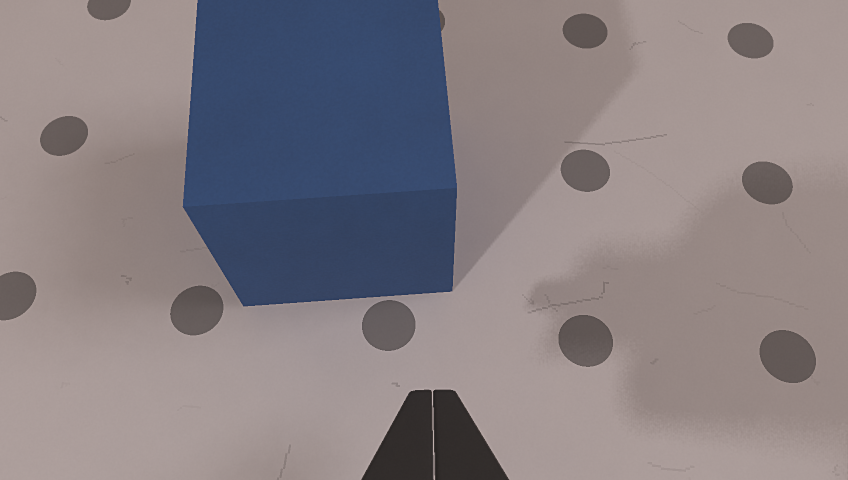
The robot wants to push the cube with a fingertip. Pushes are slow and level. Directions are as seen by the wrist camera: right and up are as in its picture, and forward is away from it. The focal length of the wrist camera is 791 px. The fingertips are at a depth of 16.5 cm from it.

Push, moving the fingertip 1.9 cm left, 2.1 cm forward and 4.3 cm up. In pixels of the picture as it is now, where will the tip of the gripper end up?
[350, 195]

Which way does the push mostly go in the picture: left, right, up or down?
up

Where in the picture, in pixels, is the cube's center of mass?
[333, 154]

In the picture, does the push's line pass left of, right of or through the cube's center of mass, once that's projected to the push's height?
Through it

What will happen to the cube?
It slides along with almost no turn.
